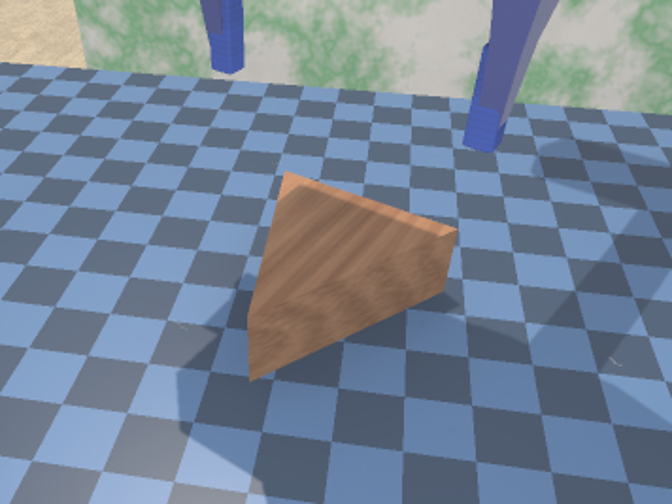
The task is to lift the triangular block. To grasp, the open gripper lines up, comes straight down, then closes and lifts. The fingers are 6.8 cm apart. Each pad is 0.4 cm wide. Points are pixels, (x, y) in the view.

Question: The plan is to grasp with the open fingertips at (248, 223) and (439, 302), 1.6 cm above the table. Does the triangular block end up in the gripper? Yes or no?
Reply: Yes
